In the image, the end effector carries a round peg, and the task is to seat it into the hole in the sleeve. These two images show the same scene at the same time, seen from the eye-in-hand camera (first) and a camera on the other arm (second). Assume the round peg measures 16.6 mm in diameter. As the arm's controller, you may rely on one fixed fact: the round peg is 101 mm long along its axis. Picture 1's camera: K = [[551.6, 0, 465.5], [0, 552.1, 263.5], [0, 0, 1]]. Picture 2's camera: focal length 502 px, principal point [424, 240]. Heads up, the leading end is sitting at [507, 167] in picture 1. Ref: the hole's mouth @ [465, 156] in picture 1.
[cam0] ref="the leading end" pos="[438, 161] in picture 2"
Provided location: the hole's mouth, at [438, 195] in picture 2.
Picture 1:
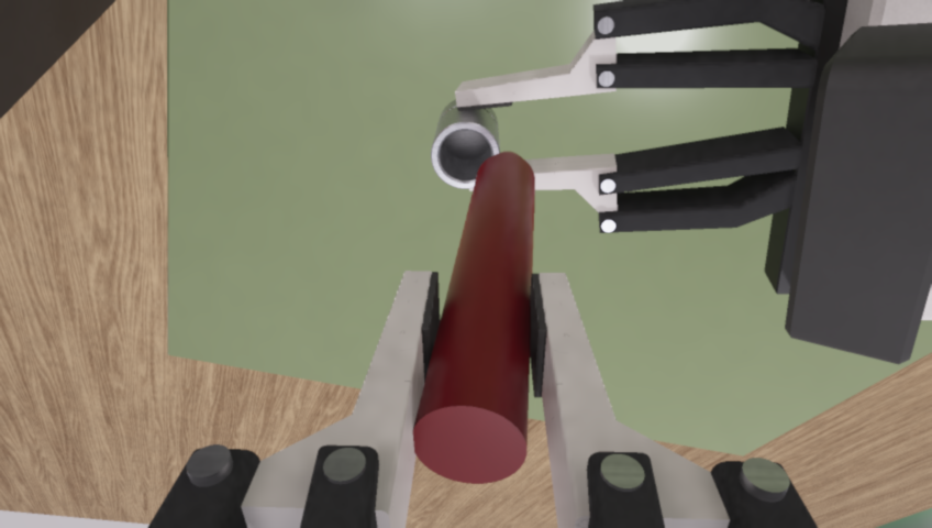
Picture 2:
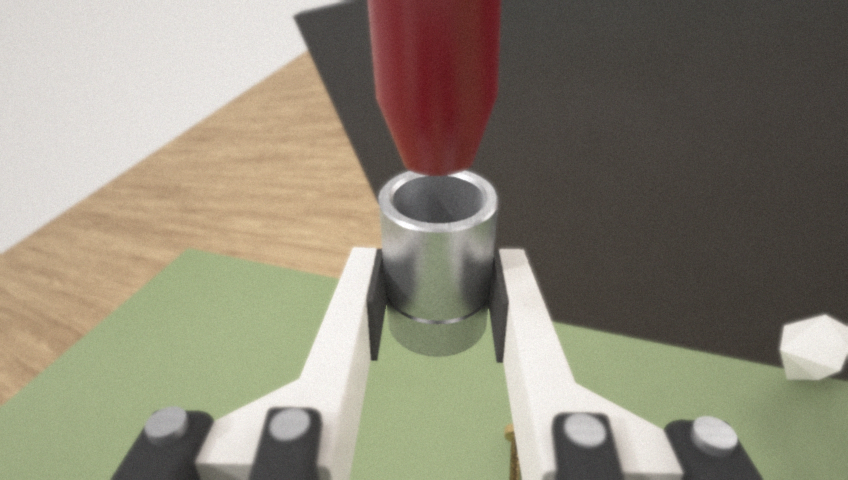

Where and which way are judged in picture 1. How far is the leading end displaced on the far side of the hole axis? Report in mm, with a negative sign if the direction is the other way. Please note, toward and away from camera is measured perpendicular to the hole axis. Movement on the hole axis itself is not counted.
-1.5
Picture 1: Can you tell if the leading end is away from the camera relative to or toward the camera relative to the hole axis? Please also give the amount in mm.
Toward, 1.5 mm
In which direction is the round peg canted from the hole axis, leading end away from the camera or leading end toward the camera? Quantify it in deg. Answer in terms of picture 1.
Toward, 2°
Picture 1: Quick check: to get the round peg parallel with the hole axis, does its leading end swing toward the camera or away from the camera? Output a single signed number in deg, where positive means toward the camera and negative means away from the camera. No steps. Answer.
-2
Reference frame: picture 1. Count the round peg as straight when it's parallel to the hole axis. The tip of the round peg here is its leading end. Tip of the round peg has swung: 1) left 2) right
2
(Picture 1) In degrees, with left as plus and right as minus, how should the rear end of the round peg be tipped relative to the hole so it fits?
-5°
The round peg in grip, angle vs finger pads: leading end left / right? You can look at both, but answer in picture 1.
Right
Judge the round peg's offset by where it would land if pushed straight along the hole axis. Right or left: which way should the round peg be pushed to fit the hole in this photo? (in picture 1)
It should be pushed to the left.
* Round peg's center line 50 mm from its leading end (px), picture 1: [495, 256]
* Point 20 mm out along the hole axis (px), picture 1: [463, 180]
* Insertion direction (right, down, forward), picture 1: [0.03, -0.50, 0.86]
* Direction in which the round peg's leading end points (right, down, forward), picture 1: [0.12, -0.54, 0.83]
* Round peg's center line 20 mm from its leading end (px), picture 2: [434, 15]
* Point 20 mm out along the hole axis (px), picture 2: [439, 89]
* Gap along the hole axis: 14.0 mm
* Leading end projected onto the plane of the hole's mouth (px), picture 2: [437, 237]
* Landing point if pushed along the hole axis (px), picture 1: [506, 151]
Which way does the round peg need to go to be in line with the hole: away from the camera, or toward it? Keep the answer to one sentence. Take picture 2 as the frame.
It needs to go away from the camera.
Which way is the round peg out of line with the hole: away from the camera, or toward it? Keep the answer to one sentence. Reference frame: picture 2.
It is out of line toward the camera.
